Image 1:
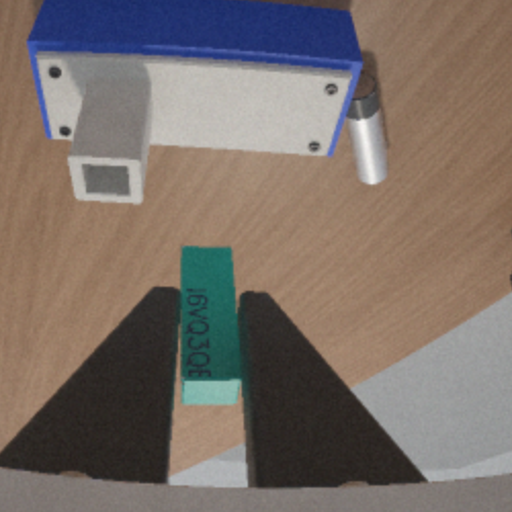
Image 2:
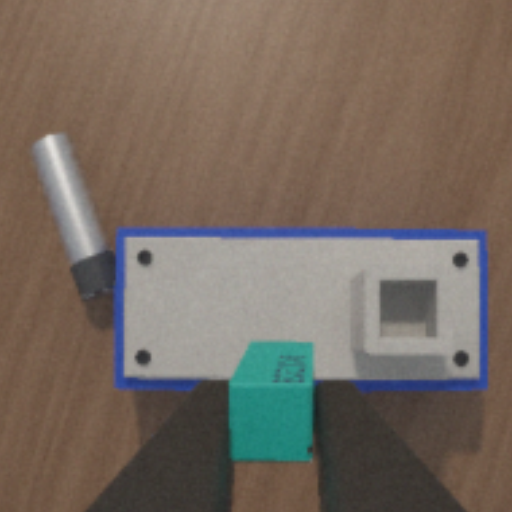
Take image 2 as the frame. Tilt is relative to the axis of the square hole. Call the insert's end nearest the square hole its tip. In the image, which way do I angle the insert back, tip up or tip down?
Tip down

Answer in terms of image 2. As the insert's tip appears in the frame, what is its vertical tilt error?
Tip tilted up

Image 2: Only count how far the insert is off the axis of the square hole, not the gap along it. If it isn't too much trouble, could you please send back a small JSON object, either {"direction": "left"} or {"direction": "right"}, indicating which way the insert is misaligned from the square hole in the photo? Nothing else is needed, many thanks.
{"direction": "left"}

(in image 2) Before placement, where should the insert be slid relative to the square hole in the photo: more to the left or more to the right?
It should be slid more to the right.

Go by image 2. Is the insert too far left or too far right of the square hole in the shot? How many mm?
Left, 28 mm

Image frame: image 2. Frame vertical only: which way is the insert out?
Toward the bottom

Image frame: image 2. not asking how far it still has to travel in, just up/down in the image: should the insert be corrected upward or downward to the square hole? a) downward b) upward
b

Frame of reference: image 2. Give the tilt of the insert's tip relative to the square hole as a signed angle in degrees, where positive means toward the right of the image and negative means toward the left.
+3°

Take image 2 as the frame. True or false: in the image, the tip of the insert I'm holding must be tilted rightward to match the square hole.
False
